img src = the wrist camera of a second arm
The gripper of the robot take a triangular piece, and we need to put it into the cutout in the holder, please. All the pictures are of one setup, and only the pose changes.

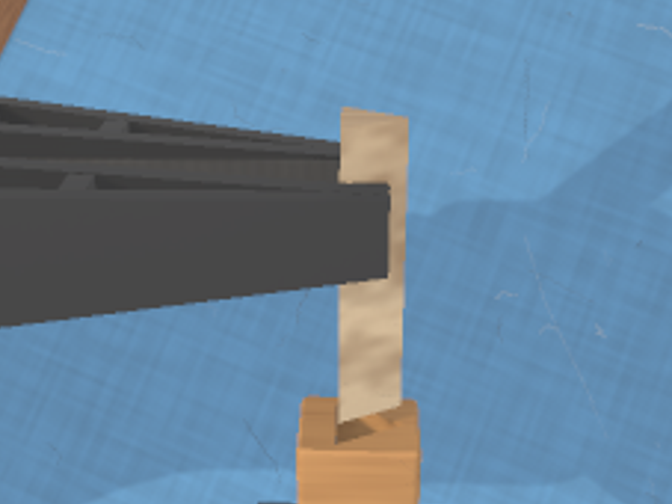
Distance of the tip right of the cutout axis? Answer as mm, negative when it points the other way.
0.0

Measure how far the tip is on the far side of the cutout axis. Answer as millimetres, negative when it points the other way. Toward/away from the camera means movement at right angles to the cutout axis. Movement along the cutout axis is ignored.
0.3

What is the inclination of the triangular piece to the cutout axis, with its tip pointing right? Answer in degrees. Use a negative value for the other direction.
0
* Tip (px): (359, 404)
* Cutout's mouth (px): (359, 423)
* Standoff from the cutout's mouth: 2.1 mm

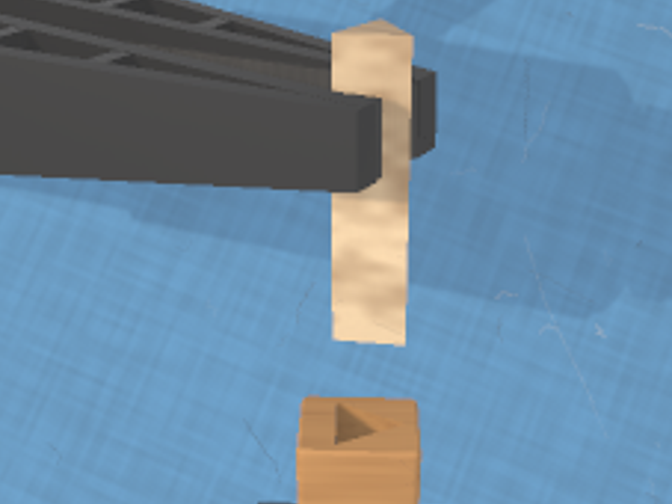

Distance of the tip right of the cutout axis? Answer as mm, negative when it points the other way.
1.2

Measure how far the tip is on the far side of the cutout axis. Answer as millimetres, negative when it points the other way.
0.9

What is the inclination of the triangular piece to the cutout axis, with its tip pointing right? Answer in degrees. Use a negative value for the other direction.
0
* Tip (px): (371, 332)
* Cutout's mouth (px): (359, 423)
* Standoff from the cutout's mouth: 10.6 mm

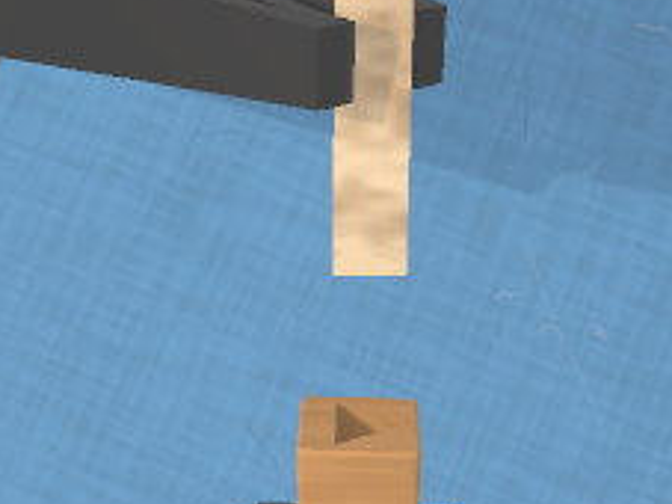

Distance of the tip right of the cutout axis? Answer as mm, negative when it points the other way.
0.7

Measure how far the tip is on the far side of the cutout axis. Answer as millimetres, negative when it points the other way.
3.9

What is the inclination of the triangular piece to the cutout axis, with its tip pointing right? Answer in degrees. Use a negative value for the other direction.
0
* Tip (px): (368, 268)
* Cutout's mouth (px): (359, 423)
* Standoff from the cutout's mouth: 16.7 mm

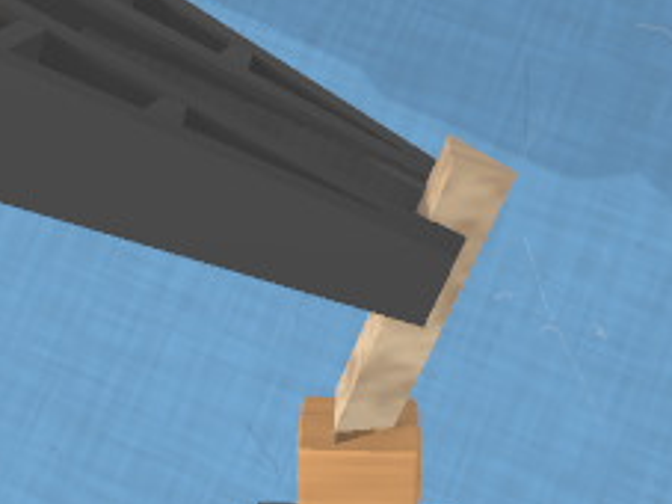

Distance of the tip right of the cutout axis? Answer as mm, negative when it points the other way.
-0.5

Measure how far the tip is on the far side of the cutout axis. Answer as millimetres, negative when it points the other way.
-1.9

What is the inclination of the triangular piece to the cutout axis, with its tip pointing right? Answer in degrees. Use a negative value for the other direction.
-19
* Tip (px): (354, 415)
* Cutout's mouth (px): (359, 423)
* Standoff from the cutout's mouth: 2.2 mm

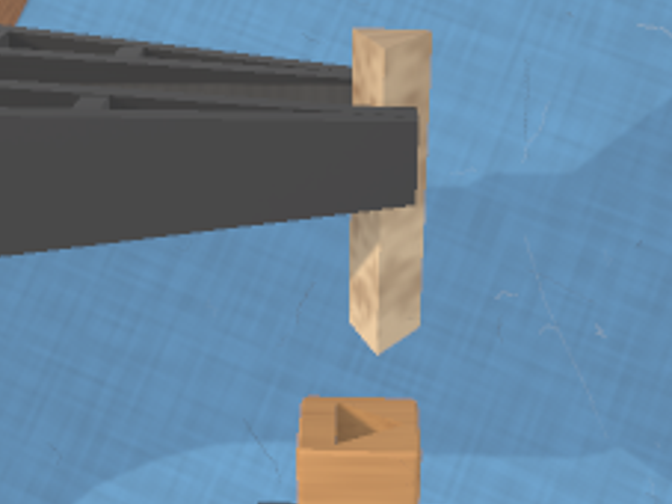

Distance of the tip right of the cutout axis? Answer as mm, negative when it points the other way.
2.2

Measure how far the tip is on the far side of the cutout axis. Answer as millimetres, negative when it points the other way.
1.2

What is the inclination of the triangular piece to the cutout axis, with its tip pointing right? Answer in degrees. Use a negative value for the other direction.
0
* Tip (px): (381, 334)
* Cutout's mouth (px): (359, 423)
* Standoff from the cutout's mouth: 10.3 mm

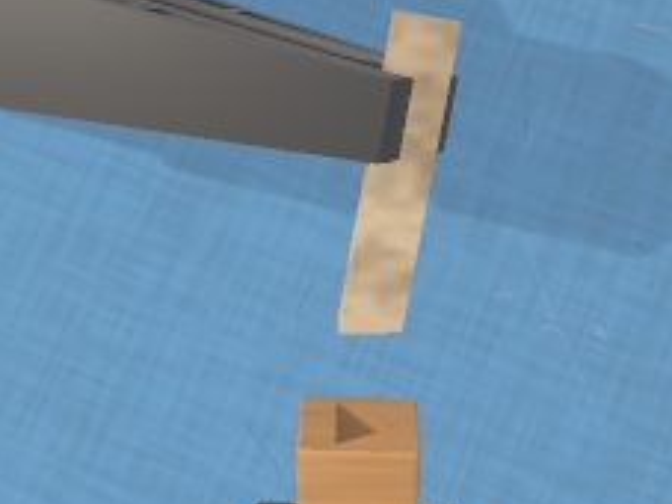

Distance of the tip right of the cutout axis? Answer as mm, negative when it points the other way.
0.0

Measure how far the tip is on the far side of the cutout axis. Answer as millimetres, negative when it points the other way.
0.0

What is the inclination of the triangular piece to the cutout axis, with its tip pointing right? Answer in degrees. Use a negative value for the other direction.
-9
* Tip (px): (360, 325)
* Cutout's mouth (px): (359, 423)
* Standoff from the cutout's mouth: 11.9 mm

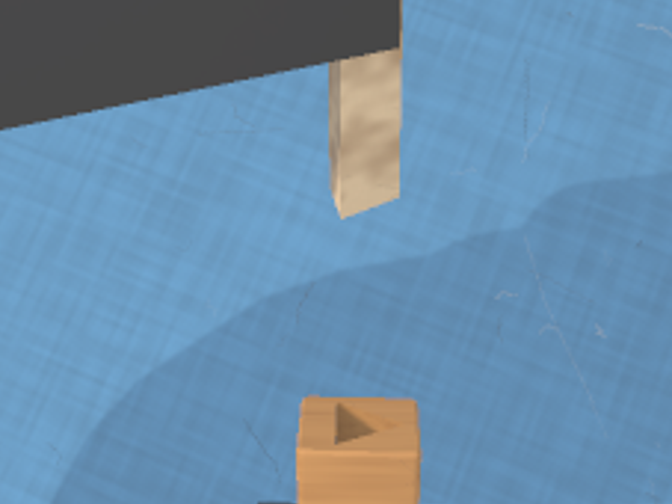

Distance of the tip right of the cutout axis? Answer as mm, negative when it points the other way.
-0.6

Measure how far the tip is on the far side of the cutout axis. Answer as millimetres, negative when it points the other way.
2.8

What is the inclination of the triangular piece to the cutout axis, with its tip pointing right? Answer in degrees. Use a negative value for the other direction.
1
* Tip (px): (356, 200)
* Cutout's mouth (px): (359, 423)
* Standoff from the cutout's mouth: 24.8 mm

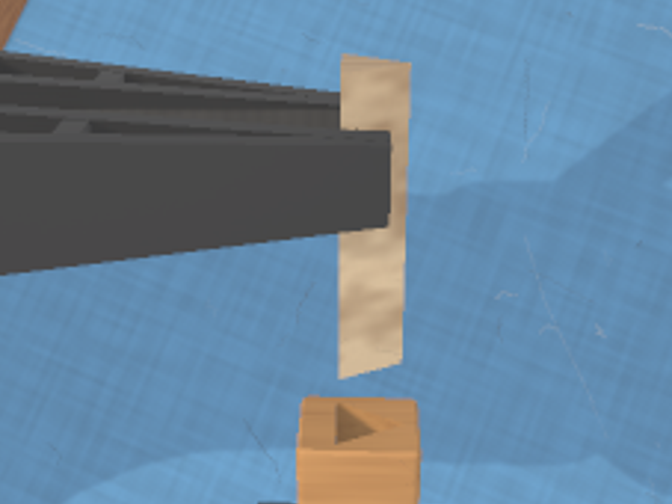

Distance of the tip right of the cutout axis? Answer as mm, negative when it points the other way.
0.0

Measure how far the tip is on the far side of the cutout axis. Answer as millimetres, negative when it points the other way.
0.0

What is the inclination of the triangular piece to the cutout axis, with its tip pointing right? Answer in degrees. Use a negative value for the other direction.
0
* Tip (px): (360, 362)
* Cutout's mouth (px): (359, 423)
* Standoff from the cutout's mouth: 7.5 mm
